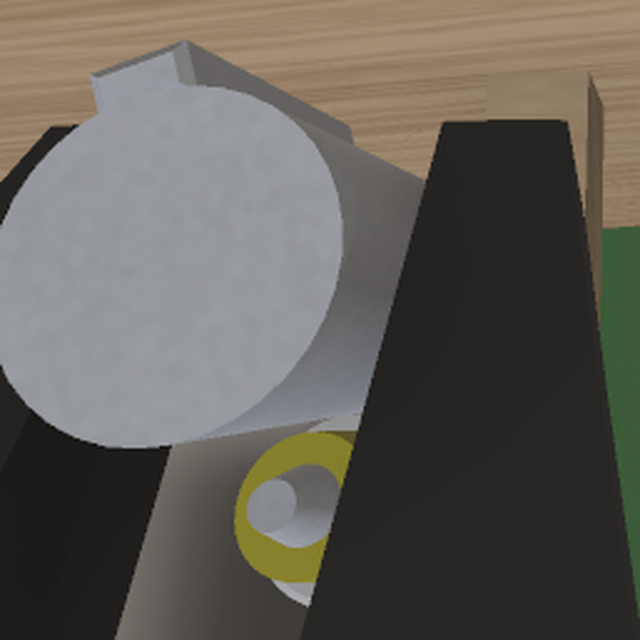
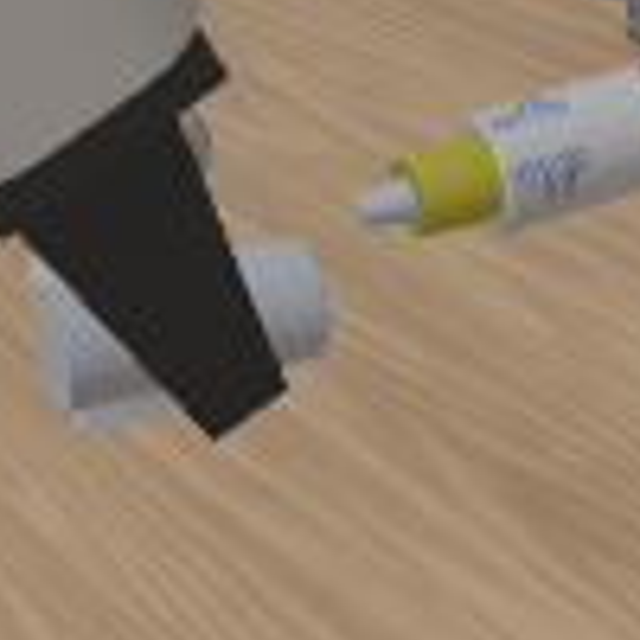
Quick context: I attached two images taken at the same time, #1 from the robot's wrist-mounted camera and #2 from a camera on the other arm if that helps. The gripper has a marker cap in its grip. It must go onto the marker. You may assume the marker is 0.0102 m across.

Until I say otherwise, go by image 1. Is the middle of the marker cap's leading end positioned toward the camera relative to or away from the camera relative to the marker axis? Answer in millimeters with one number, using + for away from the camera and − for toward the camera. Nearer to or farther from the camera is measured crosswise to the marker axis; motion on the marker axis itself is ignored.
-4.2
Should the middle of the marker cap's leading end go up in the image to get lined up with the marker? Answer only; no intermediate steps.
no
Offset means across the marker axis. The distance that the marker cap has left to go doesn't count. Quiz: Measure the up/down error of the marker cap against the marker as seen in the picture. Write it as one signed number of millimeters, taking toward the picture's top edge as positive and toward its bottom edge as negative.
+13.6 mm
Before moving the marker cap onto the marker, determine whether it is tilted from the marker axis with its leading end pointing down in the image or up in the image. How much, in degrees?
up, 6°
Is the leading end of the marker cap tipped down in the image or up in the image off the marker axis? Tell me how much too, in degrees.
up, 6°
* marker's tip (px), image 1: (271, 505)
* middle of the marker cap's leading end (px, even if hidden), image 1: (387, 290)
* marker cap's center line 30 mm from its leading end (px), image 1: (177, 259)
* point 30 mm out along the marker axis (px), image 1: (9, 509)
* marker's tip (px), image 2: (358, 214)
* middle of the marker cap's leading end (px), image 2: (306, 298)
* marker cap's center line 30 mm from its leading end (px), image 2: (58, 350)
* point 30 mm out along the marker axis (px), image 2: (105, 291)
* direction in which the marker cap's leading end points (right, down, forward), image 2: [0.92, -0.25, 0.30]
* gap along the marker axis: 5.0 mm
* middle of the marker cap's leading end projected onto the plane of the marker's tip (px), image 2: (345, 285)
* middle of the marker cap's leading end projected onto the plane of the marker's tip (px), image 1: (407, 301)
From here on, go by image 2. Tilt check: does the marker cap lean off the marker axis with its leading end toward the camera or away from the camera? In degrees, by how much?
away, 3°
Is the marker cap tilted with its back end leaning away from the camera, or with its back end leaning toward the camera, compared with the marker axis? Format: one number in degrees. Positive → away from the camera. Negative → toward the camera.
-3
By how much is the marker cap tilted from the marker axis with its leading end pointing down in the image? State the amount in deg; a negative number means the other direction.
5
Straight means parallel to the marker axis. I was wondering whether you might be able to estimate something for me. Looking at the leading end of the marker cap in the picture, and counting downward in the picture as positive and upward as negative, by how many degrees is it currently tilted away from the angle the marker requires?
+5°
